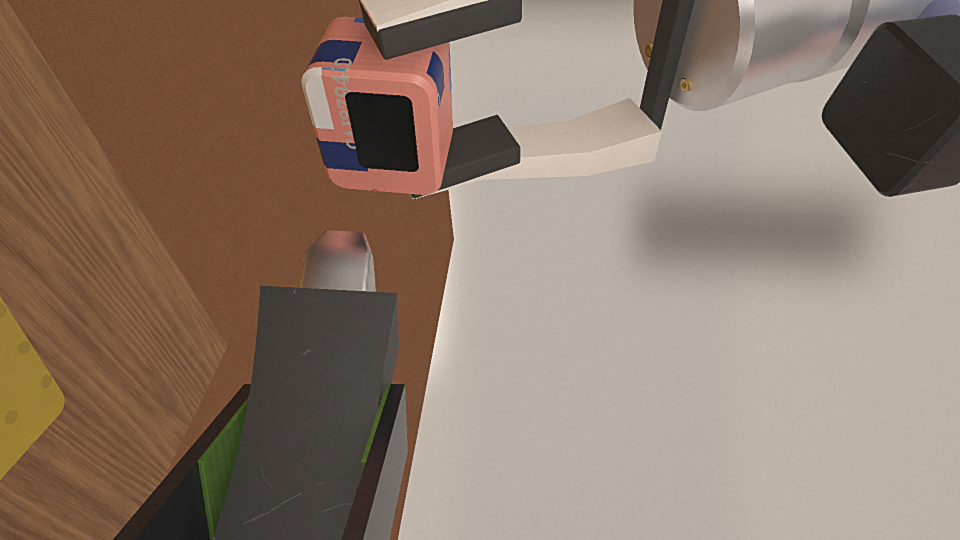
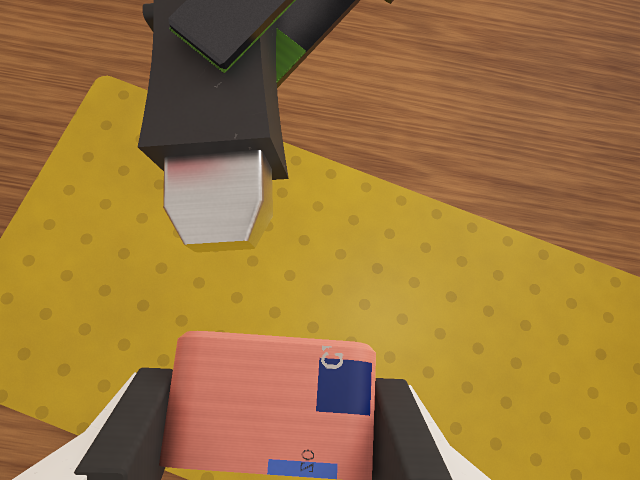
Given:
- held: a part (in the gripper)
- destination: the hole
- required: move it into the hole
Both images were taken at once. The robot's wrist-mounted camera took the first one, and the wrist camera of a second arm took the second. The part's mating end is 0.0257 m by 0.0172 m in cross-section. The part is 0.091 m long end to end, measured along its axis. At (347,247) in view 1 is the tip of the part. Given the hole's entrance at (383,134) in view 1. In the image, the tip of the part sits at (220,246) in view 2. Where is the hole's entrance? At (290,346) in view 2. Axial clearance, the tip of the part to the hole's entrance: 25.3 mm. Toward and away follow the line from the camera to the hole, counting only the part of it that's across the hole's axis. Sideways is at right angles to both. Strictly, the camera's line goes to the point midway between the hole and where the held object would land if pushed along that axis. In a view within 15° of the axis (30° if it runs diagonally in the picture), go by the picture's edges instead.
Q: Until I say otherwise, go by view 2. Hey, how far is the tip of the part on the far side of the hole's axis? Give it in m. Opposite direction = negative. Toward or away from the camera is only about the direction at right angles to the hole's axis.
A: +0.010
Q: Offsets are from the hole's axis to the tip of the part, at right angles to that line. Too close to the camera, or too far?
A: Too far.
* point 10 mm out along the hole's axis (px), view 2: (293,304)
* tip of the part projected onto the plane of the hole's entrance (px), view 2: (207,345)
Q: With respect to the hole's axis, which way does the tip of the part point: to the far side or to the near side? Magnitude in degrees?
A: far side, 6°
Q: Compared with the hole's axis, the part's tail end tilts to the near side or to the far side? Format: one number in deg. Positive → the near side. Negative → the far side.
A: +6
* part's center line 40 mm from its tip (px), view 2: (219,103)
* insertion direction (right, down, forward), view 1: [0.11, -0.79, 0.61]
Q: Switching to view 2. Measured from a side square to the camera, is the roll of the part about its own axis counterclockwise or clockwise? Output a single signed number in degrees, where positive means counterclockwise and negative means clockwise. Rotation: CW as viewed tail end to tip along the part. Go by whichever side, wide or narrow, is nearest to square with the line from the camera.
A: -14
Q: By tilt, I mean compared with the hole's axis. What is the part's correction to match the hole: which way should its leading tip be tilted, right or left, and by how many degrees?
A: Left, 7 degrees
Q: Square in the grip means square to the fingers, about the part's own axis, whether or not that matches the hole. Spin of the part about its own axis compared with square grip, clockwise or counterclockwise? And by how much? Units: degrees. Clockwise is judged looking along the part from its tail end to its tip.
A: clockwise, 6°
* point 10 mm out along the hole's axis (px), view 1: (375,158)
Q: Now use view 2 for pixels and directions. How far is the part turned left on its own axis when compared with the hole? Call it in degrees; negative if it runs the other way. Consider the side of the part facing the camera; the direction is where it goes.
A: +6
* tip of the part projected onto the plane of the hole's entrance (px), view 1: (367,185)
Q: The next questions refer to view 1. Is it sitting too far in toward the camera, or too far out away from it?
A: Too far out away from it
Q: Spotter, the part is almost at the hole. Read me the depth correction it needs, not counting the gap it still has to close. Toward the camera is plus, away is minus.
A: +22 mm
